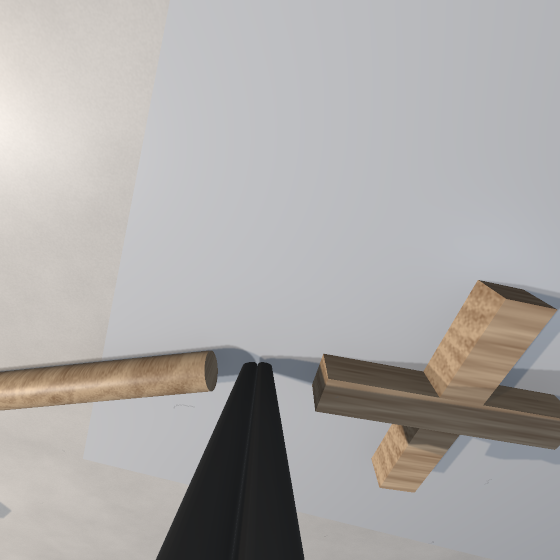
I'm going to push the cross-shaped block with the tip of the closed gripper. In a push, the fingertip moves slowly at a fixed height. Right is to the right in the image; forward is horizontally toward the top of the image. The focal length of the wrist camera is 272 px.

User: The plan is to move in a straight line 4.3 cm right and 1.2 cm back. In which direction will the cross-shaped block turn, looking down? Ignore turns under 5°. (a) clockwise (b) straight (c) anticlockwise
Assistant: b
